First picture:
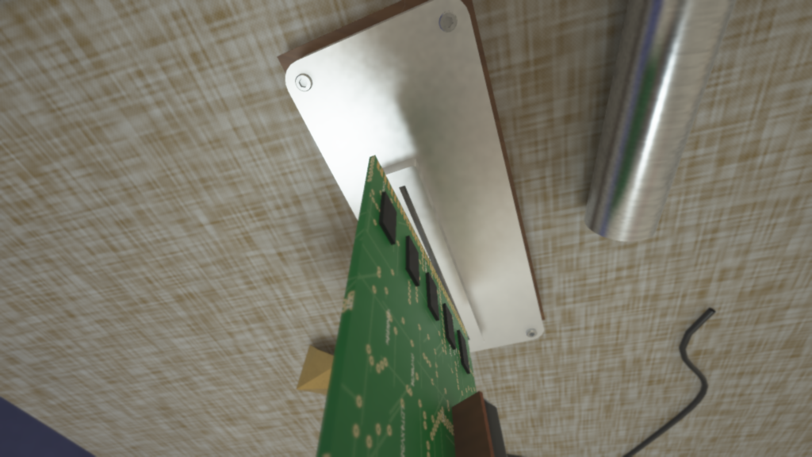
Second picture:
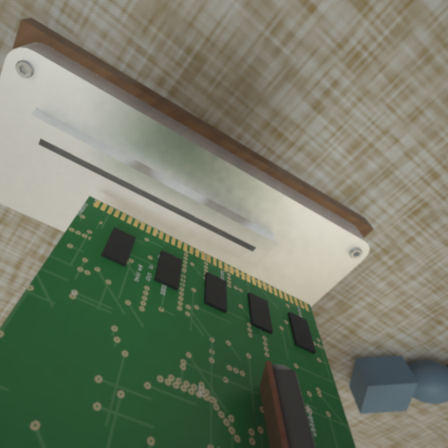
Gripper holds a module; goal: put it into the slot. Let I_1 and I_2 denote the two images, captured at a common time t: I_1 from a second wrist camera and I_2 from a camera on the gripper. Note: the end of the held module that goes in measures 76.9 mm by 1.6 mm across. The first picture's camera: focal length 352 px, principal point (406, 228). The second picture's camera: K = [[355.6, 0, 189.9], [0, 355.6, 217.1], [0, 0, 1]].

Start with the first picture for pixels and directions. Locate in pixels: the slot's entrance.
(439, 275)
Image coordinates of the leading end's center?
(428, 261)
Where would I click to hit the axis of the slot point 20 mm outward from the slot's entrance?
(443, 317)
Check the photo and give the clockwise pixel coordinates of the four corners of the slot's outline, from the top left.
(400, 190), (406, 188), (469, 337), (464, 339)
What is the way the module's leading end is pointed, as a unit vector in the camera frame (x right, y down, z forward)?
[0.00, -0.62, 0.78]
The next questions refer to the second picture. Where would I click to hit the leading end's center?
(206, 255)
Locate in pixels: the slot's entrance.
(157, 200)
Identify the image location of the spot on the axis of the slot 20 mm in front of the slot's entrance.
(151, 237)
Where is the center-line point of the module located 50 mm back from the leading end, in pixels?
(200, 418)
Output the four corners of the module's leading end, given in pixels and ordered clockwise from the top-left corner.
(95, 198), (305, 302), (302, 305), (93, 202)
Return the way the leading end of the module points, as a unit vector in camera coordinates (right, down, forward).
[0.06, -0.50, 0.86]
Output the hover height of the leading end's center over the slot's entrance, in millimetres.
14.4 mm
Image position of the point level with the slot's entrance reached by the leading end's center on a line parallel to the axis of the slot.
(204, 228)
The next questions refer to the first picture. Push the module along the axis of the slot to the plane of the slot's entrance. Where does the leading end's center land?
(427, 234)
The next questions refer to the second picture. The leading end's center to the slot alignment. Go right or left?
left
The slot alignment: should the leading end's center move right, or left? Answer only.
left
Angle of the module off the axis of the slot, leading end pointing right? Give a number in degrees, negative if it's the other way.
4
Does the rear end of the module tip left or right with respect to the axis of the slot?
left
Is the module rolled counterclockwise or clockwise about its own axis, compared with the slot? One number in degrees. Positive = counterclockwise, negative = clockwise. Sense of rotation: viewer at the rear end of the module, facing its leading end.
2
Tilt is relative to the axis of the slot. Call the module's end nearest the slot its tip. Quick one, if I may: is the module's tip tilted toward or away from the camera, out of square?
Away
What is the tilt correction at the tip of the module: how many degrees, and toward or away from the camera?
2° toward the camera
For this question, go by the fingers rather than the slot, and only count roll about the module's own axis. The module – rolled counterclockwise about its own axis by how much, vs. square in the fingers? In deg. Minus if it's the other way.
-27
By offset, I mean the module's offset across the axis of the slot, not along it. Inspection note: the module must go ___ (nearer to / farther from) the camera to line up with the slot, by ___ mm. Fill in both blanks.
Nearer to, 10.4 mm
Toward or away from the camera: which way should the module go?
Toward the camera
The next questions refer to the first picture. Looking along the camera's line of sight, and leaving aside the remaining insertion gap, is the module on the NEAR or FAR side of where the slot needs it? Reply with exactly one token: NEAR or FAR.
NEAR
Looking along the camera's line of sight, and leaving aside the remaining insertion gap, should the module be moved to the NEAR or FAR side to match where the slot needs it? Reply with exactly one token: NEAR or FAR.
FAR
